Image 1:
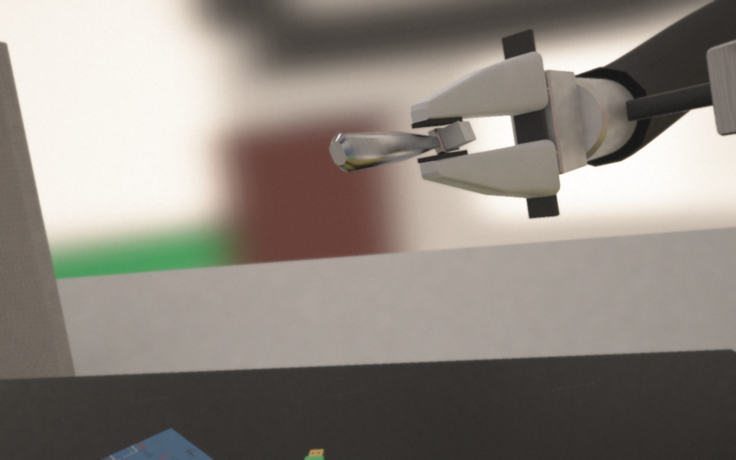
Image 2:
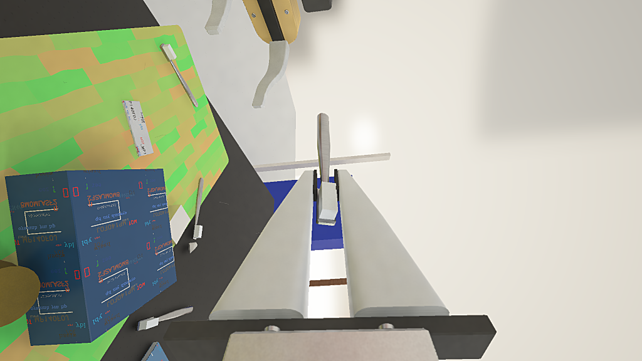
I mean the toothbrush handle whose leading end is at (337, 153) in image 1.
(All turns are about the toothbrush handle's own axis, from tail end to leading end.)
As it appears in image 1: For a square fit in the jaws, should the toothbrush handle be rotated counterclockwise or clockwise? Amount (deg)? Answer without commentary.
13° clockwise
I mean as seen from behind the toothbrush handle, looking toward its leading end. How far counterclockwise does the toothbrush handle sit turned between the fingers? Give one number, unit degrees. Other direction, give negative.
-13
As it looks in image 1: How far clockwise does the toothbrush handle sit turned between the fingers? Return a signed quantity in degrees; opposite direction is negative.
-13
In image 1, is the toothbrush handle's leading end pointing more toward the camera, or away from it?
Toward
